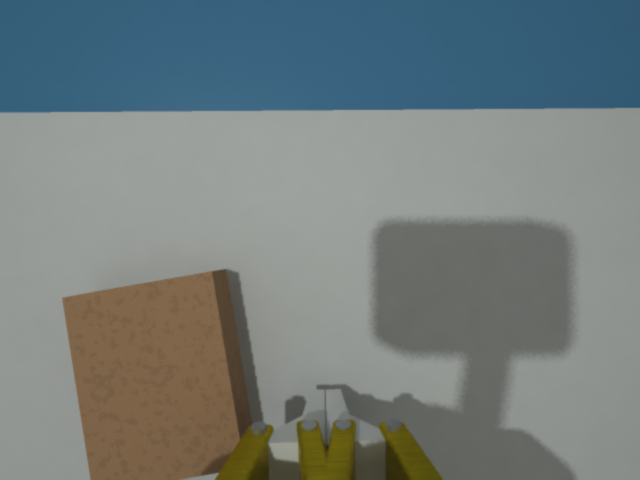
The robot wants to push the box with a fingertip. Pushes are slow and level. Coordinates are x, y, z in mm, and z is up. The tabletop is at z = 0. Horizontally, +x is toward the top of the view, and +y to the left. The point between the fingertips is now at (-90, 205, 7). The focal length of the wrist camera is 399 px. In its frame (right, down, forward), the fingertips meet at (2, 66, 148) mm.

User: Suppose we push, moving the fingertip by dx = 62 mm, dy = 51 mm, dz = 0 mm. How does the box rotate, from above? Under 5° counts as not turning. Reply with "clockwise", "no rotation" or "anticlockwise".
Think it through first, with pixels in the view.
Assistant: The push goes from (325, 418) to (190, 250).
In the view, it goes mostly up.
The center of mass is at (164, 373). Projected to the push's height, it's at (168, 370).
The push's line passes right of the center of mass.
Pushing up, right of the center of mass, turns it counterclockwise.
Answer: anticlockwise
